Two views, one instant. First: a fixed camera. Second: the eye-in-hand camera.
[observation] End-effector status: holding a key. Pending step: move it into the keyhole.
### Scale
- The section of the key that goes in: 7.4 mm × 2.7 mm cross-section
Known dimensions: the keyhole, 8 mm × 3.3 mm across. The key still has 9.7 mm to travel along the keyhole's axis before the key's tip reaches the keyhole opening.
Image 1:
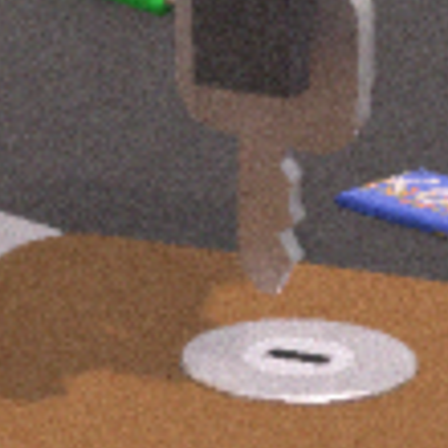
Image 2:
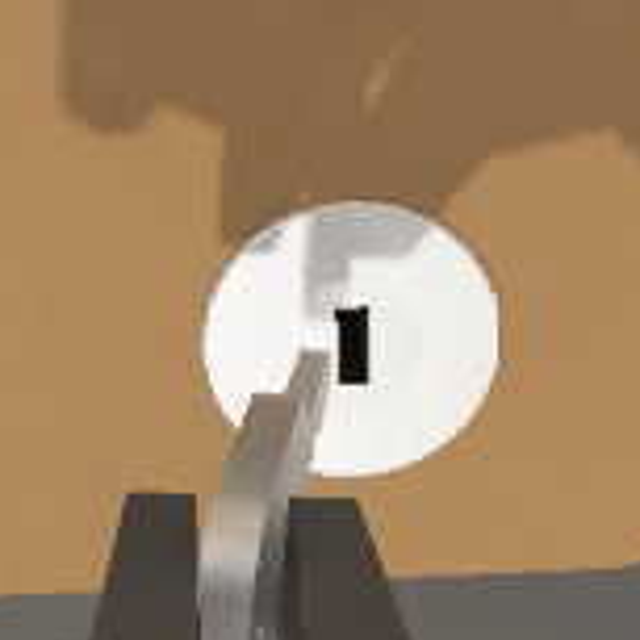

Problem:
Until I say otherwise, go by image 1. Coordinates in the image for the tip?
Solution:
[272, 287]
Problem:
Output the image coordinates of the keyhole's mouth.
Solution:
[298, 356]
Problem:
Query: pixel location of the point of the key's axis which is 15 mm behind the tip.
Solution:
[272, 177]
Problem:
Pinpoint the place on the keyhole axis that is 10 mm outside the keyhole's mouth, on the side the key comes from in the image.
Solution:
[300, 277]
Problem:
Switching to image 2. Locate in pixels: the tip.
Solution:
[317, 370]
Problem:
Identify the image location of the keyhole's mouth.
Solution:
[353, 345]
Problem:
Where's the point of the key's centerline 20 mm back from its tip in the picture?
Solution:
[279, 490]
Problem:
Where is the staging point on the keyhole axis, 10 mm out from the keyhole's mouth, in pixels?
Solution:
[363, 391]
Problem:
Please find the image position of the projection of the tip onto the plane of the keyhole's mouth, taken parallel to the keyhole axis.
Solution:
[309, 327]
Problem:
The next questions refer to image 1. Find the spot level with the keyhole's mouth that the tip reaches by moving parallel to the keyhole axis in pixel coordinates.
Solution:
[270, 364]
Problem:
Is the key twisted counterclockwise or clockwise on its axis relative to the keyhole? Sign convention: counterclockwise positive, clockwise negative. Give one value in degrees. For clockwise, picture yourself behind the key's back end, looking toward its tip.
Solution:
-5
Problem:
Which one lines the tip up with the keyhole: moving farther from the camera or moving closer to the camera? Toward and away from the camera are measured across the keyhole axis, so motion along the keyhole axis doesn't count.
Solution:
Farther
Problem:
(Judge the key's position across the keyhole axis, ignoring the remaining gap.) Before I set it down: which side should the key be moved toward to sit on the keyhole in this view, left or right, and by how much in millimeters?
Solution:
Right, 3 millimeters
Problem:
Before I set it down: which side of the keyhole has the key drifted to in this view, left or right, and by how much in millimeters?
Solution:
Left, 3 millimeters
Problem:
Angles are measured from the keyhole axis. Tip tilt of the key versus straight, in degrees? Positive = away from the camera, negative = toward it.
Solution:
+13°
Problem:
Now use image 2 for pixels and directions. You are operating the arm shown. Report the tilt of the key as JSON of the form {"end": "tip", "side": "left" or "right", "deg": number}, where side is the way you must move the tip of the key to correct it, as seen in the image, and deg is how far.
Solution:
{"end": "tip", "side": "left", "deg": 13}
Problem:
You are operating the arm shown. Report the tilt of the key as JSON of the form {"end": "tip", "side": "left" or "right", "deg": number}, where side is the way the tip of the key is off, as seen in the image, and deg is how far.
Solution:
{"end": "tip", "side": "right", "deg": 13}
